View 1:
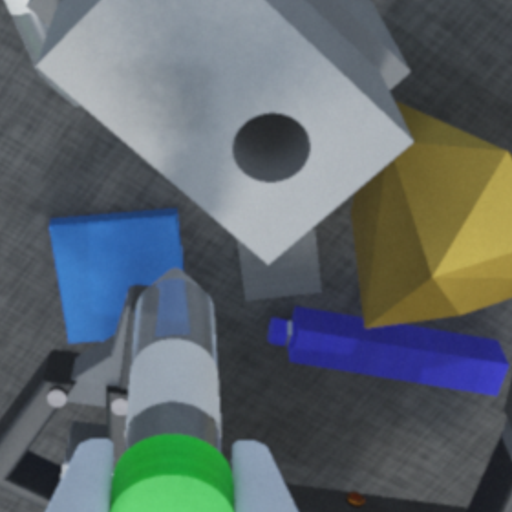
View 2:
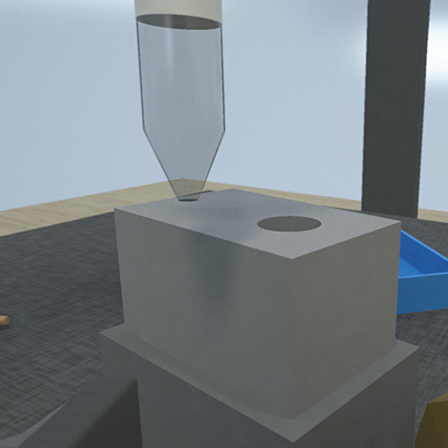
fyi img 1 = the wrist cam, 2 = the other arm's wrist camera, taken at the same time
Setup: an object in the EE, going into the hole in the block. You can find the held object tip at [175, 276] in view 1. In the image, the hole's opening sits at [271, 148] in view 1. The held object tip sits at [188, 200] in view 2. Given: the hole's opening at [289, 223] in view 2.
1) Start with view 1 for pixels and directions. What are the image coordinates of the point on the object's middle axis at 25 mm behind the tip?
[174, 351]
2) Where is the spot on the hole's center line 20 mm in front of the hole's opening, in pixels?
[280, 198]
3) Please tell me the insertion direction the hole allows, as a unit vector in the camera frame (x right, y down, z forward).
[0.01, -0.37, 0.93]
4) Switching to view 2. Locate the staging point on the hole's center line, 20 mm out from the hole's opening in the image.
[289, 141]
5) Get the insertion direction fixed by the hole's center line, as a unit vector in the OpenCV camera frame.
[-0.03, 0.97, 0.25]
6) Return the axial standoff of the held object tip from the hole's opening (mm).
10.6 mm
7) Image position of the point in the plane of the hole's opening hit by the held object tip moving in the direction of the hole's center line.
[191, 253]
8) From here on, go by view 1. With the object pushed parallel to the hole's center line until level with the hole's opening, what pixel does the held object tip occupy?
[175, 246]
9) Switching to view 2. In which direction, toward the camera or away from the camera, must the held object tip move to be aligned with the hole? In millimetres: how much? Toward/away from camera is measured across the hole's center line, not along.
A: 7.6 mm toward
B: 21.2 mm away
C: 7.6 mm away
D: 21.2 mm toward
B
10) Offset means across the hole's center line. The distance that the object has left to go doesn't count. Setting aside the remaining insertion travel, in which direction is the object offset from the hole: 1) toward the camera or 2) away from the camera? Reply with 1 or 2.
1
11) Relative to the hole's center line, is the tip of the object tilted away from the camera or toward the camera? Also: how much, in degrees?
Toward, 3°
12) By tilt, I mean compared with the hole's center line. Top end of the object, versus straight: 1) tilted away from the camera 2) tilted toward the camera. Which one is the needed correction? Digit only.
2
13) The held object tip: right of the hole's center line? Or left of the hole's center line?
Left
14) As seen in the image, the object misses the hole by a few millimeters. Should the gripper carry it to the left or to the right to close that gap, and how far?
To the right, 21.0 mm
